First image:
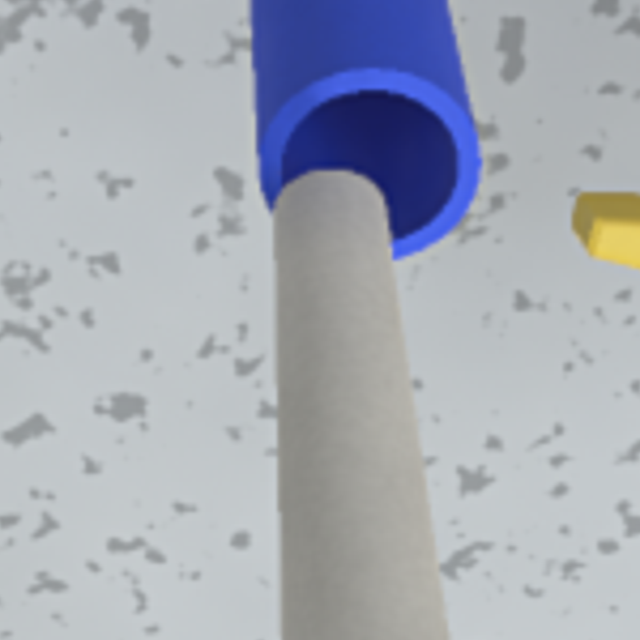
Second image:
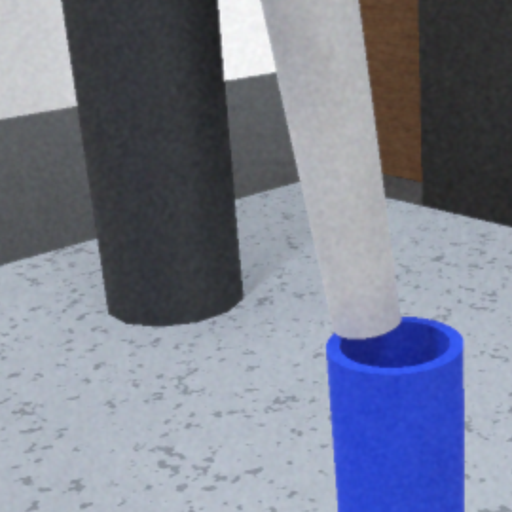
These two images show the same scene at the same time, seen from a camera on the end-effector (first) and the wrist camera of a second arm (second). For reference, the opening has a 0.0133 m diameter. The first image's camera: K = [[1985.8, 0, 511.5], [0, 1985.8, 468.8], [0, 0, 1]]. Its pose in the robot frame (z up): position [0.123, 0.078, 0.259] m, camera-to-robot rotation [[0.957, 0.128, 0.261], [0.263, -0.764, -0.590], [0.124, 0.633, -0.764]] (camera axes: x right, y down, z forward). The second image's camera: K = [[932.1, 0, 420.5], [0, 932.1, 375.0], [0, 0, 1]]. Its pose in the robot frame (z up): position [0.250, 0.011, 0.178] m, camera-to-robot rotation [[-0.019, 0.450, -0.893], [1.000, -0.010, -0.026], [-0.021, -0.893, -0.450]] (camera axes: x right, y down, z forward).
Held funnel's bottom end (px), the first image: (329, 214)
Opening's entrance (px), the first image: (370, 169)
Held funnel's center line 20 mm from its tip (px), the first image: (345, 401)
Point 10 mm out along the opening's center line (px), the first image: (380, 242)
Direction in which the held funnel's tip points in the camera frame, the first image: [-0.12, -0.72, 0.69]
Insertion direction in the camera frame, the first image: [-0.12, -0.63, 0.76]
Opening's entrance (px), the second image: (394, 343)
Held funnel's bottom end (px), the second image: (367, 323)
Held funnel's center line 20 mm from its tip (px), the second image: (338, 162)
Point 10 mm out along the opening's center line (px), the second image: (392, 264)
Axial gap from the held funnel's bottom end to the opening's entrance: 1.6 mm
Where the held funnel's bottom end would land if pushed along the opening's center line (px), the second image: (367, 335)
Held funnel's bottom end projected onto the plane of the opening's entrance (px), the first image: (328, 203)

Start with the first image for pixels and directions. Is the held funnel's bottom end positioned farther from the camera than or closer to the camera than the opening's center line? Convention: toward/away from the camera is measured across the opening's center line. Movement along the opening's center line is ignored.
Farther

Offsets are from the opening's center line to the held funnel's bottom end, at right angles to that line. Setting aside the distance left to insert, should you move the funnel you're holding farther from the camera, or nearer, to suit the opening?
Nearer

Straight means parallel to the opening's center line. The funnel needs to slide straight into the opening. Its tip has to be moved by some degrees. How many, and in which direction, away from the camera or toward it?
7 degrees, away from the camera.
